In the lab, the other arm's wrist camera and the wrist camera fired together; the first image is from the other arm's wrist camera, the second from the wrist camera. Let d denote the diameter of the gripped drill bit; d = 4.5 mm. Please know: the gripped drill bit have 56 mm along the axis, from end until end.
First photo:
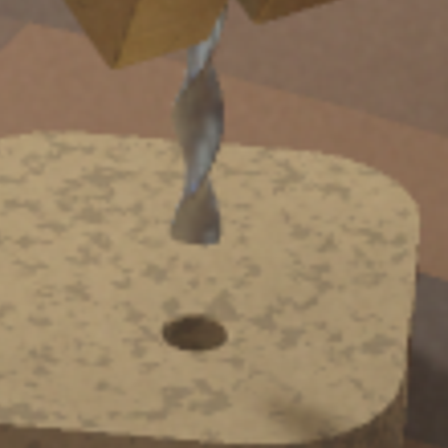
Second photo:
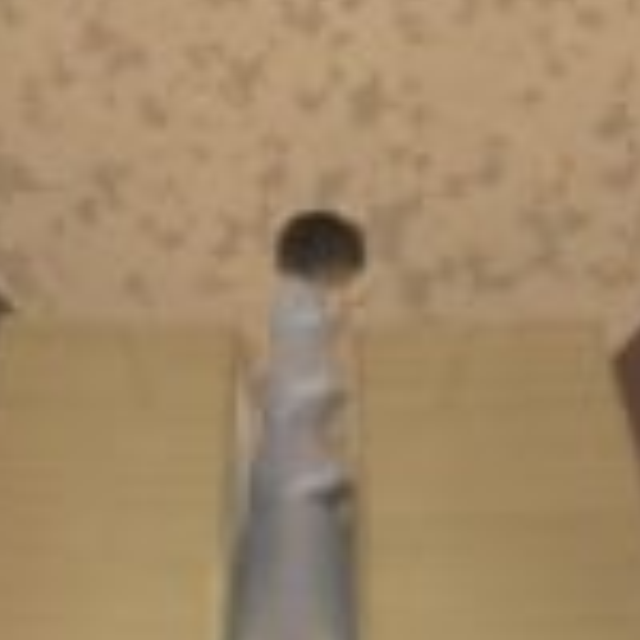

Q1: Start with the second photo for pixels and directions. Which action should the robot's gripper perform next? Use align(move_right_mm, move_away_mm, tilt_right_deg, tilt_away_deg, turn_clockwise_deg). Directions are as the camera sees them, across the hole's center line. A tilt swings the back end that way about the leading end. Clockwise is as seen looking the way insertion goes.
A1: align(0.5, -0.2, 0, 0, 0)

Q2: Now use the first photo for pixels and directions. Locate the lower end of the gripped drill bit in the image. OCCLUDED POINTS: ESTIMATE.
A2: (195, 238)

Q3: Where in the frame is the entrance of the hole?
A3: (195, 332)

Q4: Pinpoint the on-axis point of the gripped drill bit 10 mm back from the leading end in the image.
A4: (197, 137)

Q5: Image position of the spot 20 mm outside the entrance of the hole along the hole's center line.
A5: (201, 134)

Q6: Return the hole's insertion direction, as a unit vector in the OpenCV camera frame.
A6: [-0.03, 0.85, 0.53]

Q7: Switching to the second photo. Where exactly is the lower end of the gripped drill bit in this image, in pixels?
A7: (310, 307)

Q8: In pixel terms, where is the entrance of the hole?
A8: (320, 255)

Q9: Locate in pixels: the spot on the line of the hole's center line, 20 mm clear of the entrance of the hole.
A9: (316, 364)

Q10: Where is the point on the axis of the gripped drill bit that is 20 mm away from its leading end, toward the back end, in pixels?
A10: (303, 440)

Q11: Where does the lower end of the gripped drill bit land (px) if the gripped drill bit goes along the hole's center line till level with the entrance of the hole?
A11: (312, 257)

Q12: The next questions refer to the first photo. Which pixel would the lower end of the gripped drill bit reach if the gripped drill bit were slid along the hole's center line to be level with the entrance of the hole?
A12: (192, 334)
